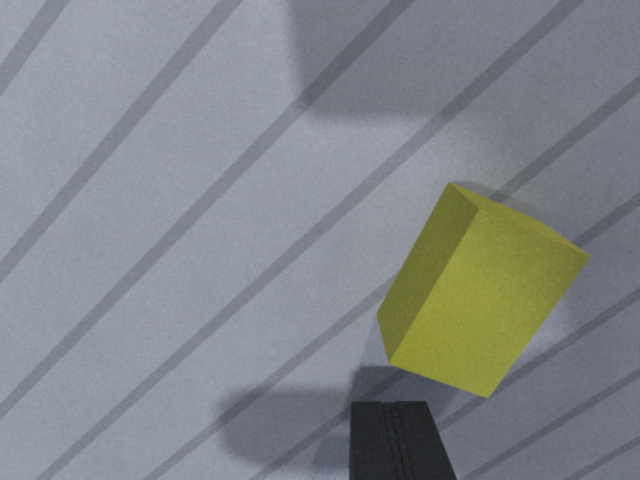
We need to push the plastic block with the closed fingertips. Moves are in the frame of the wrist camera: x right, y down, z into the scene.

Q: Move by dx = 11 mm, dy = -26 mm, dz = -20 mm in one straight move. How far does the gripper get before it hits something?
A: About 12 mm

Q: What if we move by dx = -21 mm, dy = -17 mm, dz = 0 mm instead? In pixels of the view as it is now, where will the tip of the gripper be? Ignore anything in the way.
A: [309, 372]

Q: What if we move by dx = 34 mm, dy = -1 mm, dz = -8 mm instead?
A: [524, 444]

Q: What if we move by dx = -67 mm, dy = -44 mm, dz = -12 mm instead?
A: [115, 275]
